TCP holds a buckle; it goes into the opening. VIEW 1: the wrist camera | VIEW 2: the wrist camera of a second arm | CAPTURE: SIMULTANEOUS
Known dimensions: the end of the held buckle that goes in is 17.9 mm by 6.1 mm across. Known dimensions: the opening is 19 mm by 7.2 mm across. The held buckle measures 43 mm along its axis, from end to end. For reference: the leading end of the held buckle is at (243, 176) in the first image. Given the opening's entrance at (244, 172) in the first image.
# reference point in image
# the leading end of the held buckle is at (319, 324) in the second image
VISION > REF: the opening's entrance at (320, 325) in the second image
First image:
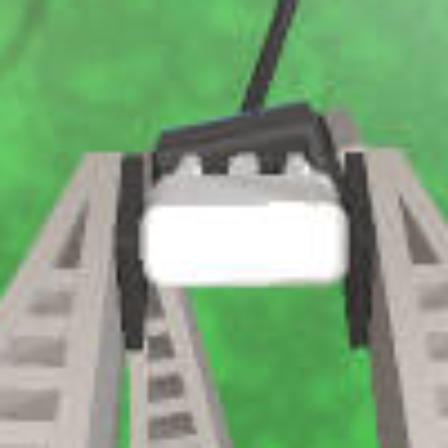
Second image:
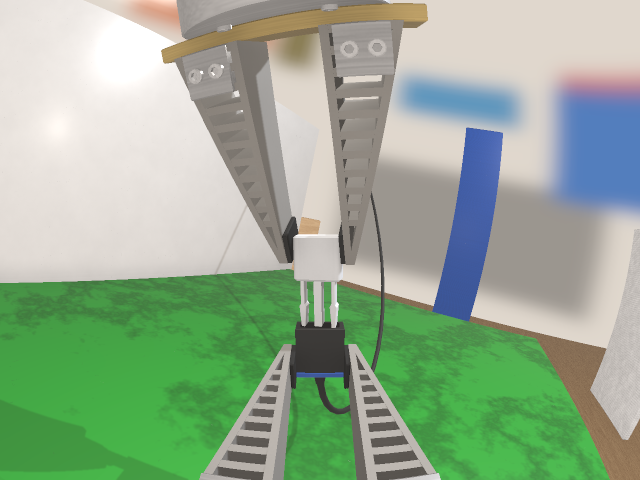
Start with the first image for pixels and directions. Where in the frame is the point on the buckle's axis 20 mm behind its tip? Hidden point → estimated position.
(243, 205)

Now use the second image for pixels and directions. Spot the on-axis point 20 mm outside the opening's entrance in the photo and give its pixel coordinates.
(320, 284)

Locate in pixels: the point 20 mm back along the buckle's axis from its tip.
(318, 284)

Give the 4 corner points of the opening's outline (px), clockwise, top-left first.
(300, 322), (339, 322), (340, 327), (299, 327)

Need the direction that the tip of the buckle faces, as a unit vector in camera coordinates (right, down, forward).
[0.02, 0.99, 0.10]

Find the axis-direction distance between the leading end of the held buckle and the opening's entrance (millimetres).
0.4

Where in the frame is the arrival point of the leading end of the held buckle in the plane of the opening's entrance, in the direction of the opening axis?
(319, 325)

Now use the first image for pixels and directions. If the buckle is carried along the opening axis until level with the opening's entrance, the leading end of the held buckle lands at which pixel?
(243, 176)

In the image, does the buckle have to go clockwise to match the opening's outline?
No.

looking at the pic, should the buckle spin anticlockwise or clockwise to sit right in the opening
anticlockwise

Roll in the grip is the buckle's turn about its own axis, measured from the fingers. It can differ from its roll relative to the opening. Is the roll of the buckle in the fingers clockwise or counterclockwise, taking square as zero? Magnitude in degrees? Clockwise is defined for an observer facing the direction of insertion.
0°

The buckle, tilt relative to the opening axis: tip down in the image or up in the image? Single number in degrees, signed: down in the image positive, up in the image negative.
-2

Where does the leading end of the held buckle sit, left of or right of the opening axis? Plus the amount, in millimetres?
0.1 mm left
